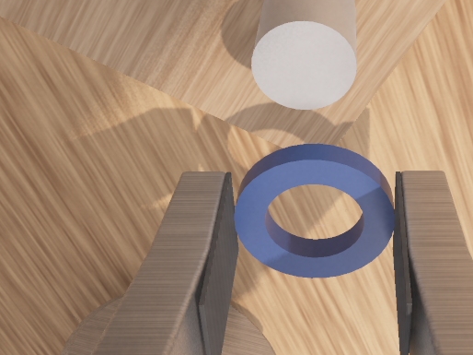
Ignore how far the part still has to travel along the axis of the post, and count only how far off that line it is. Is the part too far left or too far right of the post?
right

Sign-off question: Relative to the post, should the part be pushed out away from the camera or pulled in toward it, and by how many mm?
In toward the camera, 35.2 mm

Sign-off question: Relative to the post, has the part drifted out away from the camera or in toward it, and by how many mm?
Out away from the camera, 35.2 mm

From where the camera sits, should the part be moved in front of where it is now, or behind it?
in front
